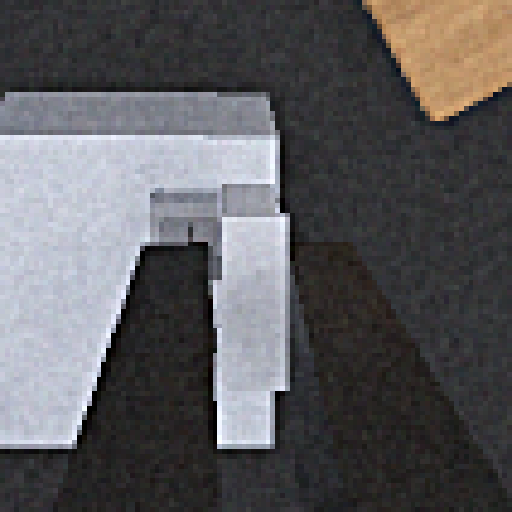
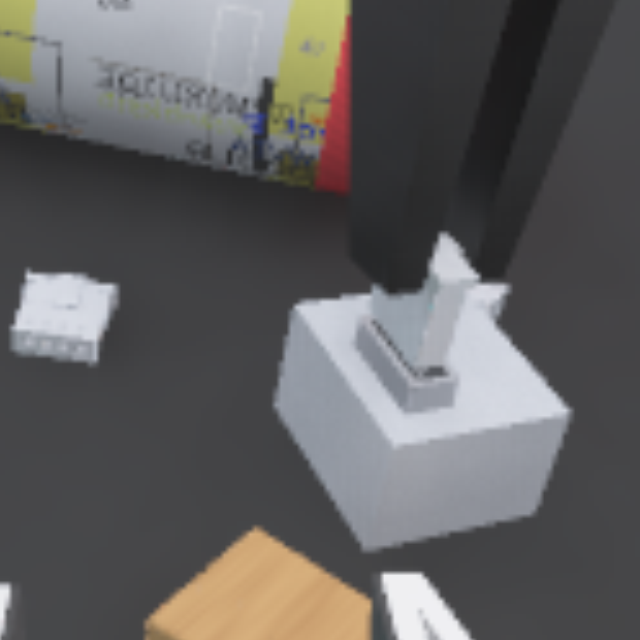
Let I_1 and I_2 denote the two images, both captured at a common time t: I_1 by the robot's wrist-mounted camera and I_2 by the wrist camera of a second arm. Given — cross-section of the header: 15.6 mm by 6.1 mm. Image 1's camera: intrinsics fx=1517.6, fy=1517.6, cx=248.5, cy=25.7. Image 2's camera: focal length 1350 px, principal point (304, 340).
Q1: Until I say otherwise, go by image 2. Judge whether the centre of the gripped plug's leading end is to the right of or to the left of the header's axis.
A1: Left
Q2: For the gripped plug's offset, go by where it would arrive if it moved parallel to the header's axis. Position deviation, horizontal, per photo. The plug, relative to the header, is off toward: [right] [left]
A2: Left
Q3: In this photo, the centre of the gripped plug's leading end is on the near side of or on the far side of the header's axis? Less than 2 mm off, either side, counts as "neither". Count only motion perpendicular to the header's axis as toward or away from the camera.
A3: Near side
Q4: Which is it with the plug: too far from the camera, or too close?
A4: Too close to the camera, 8 mm.
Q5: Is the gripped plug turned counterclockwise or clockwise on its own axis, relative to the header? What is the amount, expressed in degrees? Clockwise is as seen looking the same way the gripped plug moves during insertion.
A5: Counterclockwise, 1 degree
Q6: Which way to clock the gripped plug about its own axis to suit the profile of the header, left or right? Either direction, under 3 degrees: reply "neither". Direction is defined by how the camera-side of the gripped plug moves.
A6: neither
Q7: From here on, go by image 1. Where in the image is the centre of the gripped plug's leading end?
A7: (247, 254)
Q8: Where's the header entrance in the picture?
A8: (190, 285)
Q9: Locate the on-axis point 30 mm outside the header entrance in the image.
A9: (191, 401)
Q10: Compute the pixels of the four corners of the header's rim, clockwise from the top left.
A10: (162, 216), (219, 216), (218, 354), (161, 354)
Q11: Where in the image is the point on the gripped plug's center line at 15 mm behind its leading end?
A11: (254, 299)
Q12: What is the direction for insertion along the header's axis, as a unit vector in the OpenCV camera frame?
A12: [-0.04, -0.17, 0.98]
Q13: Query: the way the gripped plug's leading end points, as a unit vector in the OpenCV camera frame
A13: [-0.04, -0.13, 0.99]
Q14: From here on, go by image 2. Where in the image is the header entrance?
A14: (409, 347)
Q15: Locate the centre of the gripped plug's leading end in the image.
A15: (404, 336)
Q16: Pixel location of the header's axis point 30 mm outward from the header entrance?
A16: (452, 181)
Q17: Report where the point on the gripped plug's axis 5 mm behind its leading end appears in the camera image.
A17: (412, 310)
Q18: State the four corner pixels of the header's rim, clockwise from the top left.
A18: (369, 320), (403, 315), (450, 375), (415, 381)
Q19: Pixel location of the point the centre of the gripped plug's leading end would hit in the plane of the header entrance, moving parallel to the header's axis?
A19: (394, 376)
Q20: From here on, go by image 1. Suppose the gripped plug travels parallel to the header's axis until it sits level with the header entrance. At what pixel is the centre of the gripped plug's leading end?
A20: (244, 231)
